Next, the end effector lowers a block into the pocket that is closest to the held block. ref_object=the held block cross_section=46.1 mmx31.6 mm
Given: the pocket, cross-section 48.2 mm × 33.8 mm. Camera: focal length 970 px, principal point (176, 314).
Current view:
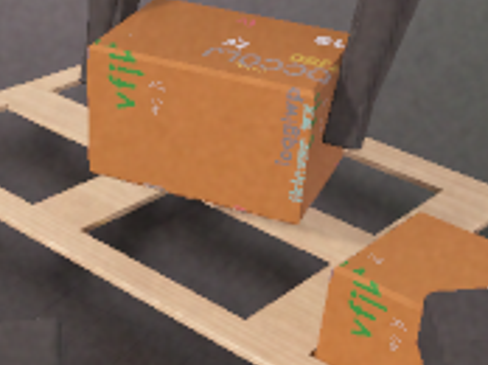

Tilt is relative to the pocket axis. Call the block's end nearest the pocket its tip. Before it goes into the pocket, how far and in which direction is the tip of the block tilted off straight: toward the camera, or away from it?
2.3° away from the camera
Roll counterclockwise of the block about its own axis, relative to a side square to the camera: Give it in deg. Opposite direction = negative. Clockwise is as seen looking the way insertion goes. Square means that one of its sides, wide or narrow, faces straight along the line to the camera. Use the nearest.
-20.0
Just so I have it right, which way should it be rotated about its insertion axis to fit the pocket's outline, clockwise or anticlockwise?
Clockwise
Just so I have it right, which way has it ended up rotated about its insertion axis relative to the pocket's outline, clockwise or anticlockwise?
Anticlockwise
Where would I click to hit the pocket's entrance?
(207, 244)
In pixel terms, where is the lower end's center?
(218, 166)
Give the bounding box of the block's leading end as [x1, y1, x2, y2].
[95, 117, 337, 225]
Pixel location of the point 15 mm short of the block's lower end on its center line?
(223, 102)
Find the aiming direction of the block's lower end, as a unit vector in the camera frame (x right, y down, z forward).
[-0.04, 0.79, 0.61]
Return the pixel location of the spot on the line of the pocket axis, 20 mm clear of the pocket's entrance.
(215, 164)
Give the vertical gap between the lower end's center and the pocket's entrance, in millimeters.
18.9
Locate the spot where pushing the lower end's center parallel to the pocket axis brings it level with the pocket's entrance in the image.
(211, 242)
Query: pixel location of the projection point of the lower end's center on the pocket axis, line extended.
(214, 169)
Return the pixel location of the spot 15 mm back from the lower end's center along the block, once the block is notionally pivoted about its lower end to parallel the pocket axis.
(225, 101)
